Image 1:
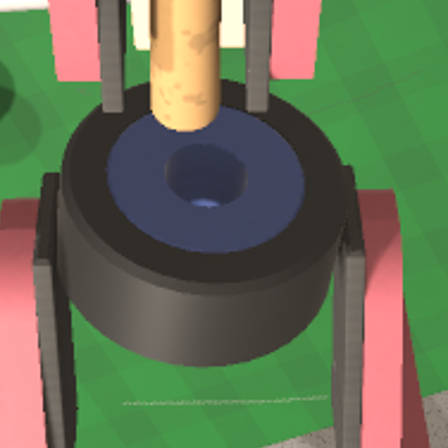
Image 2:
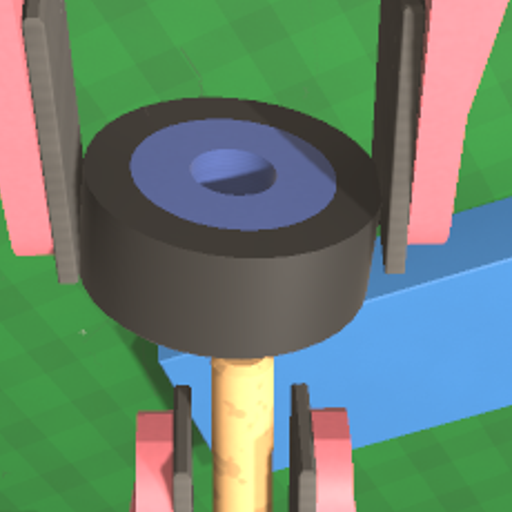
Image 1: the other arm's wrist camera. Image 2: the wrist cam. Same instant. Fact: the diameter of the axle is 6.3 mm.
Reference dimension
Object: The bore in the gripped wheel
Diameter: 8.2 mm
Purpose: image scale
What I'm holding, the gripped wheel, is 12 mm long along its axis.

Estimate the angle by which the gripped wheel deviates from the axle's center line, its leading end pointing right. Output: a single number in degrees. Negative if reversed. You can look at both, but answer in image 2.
-5.7

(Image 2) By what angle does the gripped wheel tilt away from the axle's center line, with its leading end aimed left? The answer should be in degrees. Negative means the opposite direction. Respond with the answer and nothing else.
5.7

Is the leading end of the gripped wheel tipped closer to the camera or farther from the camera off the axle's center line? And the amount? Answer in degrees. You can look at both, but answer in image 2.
farther, 3.0°

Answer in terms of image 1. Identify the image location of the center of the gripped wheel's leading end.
(206, 174)

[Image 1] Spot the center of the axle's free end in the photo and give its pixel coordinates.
(185, 110)

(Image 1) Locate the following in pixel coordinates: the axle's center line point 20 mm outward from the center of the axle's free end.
(186, 239)

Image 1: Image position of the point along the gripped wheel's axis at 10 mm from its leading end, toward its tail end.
(196, 240)

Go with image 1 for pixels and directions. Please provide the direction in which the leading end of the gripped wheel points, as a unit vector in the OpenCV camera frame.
[0.11, -0.72, -0.68]

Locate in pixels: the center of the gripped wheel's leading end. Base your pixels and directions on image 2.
(222, 274)

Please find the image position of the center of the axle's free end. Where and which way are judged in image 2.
(242, 352)

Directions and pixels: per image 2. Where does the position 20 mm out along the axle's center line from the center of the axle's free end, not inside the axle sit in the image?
(242, 177)

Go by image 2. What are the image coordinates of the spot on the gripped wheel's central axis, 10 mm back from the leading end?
(231, 187)

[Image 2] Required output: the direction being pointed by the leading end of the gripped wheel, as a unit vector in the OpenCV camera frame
[-0.09, 0.84, 0.54]

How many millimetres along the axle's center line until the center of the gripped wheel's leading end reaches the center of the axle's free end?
9.4 mm

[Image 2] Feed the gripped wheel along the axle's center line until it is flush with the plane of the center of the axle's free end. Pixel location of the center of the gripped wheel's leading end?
(222, 353)

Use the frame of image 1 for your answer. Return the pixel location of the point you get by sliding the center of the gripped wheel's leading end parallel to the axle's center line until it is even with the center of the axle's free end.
(206, 110)
